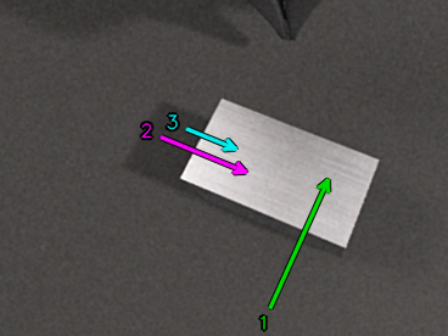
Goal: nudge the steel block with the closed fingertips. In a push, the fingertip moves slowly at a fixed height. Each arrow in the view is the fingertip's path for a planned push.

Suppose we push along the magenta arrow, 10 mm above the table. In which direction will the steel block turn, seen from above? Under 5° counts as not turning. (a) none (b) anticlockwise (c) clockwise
a
